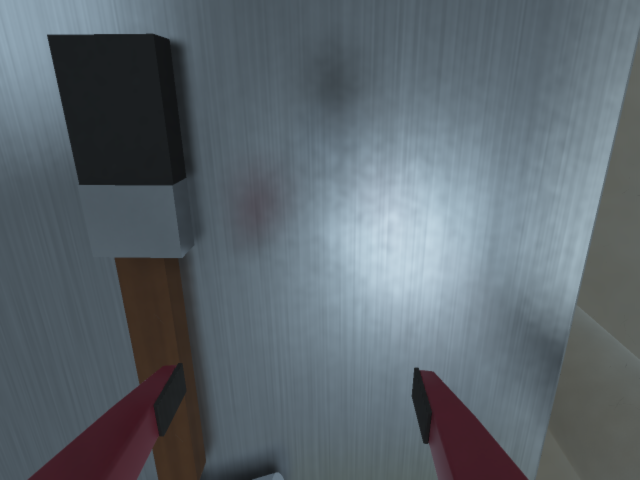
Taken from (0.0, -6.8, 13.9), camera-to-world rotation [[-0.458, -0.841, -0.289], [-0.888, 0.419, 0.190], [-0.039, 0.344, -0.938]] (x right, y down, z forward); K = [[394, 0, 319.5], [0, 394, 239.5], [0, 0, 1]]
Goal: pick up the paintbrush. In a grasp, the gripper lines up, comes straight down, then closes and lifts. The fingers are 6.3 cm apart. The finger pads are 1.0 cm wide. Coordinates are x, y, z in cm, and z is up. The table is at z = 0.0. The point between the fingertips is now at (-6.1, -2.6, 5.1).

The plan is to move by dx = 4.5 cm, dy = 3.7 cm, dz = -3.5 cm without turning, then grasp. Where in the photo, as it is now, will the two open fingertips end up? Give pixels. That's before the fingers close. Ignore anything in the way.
(62, 249) and (242, 251)

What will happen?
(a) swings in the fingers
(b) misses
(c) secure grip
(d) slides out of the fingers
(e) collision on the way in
b
